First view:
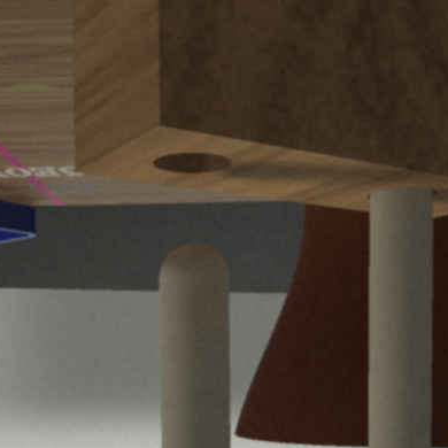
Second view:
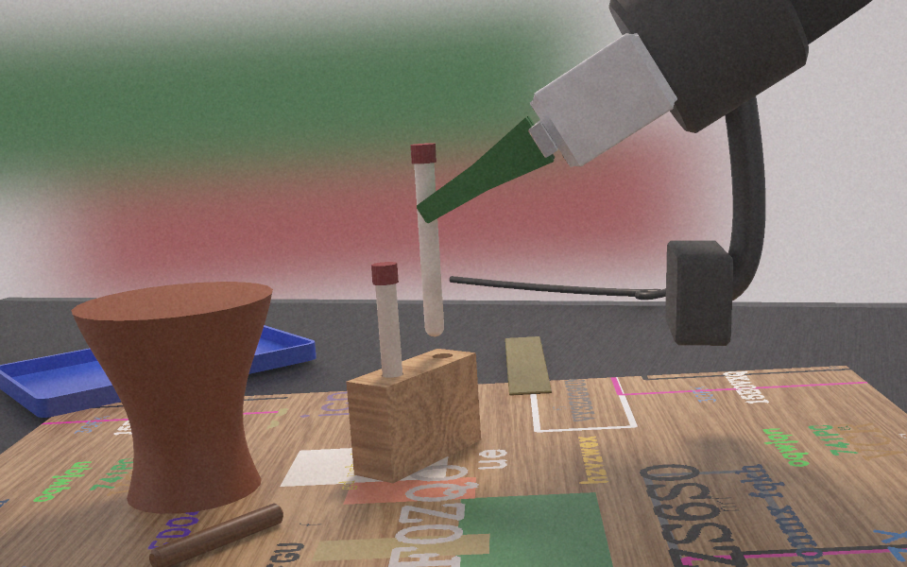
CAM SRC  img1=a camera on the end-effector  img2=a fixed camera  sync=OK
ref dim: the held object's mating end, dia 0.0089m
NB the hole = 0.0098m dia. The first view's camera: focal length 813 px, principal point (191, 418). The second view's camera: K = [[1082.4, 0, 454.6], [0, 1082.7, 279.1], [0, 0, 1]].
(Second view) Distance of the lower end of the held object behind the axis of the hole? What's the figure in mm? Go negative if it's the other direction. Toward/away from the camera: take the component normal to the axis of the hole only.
0.3
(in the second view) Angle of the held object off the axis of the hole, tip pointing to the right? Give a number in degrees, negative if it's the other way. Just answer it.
0
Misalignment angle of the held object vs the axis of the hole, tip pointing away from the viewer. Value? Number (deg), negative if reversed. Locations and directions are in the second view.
0
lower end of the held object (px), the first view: (193, 244)
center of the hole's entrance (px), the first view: (192, 163)
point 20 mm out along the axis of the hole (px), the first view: (193, 326)
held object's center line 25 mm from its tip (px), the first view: (196, 440)
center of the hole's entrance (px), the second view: (442, 355)
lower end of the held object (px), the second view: (435, 336)
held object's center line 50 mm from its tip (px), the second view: (428, 228)
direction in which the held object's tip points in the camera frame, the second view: [0.06, 0.98, 0.18]
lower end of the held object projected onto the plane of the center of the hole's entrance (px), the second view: (436, 356)
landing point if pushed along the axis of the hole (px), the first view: (193, 169)
